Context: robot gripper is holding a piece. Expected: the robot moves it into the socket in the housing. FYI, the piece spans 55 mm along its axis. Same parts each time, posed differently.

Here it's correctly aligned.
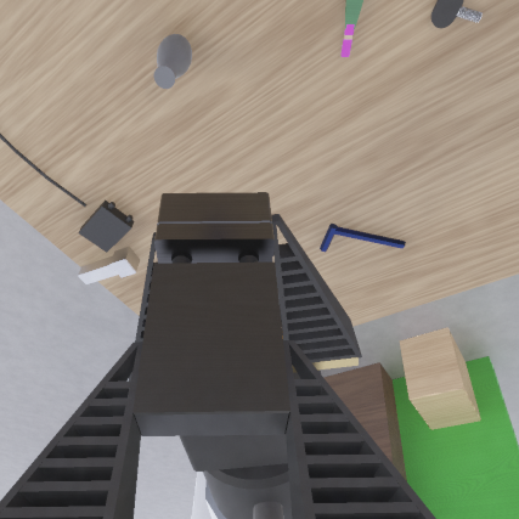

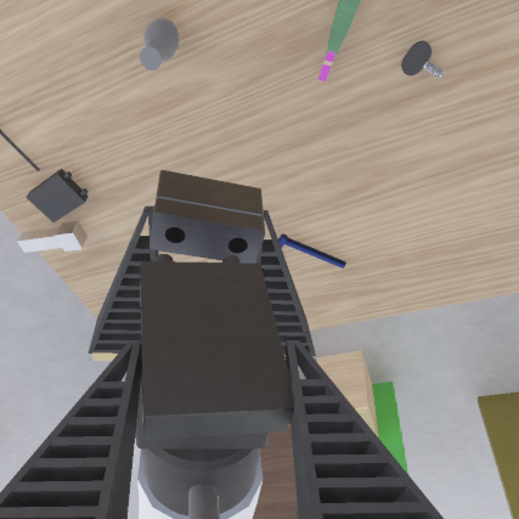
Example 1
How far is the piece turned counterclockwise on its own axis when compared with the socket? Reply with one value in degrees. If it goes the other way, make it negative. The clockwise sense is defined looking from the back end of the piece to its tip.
3.7

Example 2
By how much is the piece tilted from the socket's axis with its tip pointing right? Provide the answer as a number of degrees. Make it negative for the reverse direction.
-7.3

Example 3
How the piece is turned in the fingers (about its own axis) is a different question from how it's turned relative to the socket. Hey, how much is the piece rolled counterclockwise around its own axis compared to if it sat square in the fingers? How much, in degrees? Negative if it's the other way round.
-9.0
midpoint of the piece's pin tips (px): [197, 260]
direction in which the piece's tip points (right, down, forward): [-0.14, -0.78, 0.61]

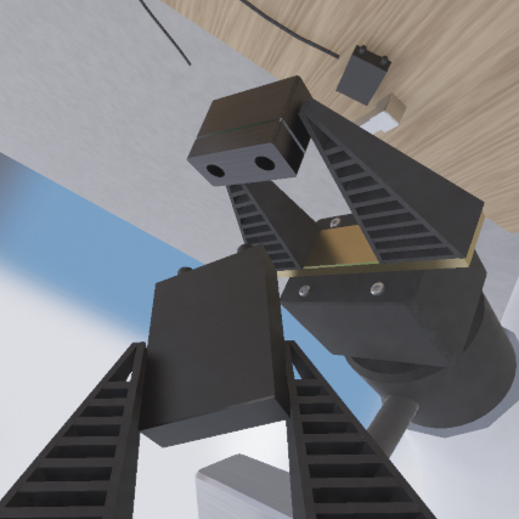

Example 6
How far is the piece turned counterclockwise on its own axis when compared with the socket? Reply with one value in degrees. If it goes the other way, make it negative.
-8.1

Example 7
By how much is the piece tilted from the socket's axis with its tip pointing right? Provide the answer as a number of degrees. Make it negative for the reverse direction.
-13.7

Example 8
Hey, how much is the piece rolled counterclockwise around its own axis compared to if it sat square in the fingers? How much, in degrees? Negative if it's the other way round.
25.4
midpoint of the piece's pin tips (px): [215, 260]
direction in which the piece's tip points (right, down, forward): [-0.01, -0.78, 0.63]

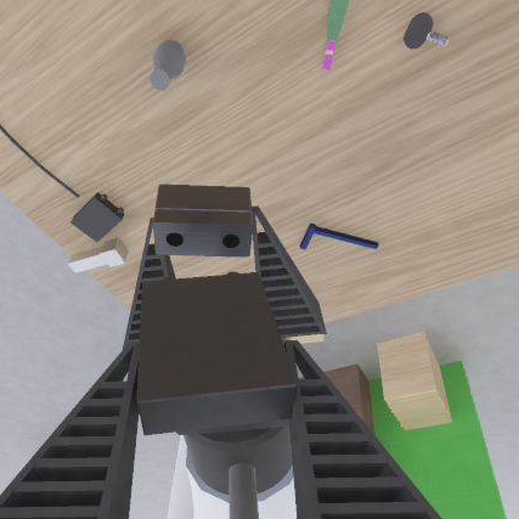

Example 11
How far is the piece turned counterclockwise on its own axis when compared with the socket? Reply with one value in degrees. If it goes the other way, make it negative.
2.9

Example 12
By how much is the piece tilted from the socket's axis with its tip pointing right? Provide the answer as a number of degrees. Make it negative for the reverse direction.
-5.7

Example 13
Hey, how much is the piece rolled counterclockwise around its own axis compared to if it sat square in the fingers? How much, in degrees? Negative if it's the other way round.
0.8
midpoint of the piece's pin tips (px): [200, 280]
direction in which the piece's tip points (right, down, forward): [-0.13, -0.61, 0.78]

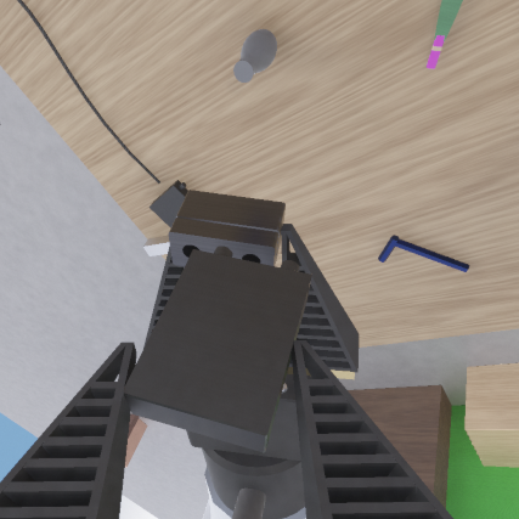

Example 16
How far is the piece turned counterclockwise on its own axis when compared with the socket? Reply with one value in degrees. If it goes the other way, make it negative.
0.0

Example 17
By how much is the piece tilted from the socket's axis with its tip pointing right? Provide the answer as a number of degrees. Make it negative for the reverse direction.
3.9

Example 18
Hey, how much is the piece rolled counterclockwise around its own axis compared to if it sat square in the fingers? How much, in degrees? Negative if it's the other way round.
0.9
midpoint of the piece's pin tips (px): [257, 258]
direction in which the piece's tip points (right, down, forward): [0.30, -0.79, 0.54]

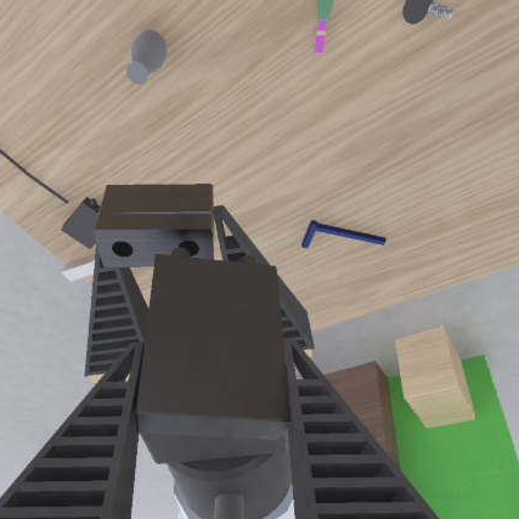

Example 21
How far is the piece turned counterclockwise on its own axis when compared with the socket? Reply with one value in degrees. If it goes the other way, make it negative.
-9.1

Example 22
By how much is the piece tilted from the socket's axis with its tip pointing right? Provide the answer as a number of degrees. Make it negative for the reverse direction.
-0.4

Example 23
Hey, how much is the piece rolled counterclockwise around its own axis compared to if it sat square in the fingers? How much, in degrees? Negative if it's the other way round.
-9.1
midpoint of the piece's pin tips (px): [214, 256]
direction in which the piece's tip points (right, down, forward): [-0.01, -0.81, 0.58]

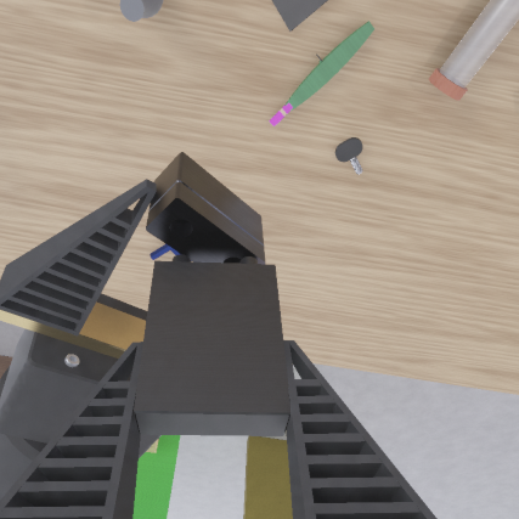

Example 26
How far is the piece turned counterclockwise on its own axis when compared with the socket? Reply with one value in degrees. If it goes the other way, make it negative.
40.6

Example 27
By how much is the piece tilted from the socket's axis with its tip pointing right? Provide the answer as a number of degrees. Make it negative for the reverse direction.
0.0

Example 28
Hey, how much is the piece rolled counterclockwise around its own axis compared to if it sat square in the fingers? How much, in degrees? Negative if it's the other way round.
-3.1
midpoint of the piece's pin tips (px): [215, 261]
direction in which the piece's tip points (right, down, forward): [-0.01, -0.78, 0.63]

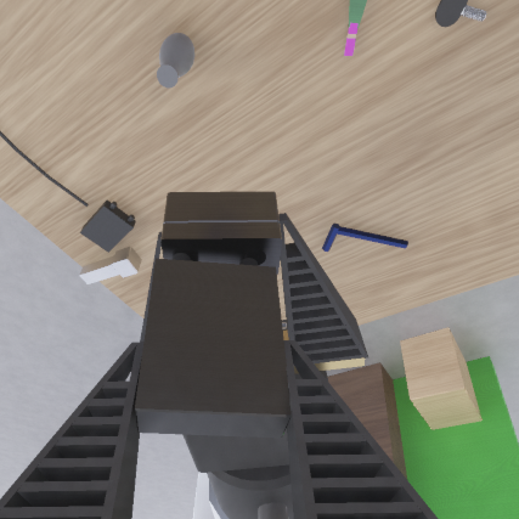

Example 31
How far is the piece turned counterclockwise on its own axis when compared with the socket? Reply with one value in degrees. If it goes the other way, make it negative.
-6.3

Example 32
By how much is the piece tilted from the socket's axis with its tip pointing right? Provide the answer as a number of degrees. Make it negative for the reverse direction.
0.0

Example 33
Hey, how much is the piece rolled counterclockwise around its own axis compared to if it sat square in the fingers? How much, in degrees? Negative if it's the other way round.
-6.3
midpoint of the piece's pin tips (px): [215, 261]
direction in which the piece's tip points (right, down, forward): [-0.01, -0.78, 0.63]
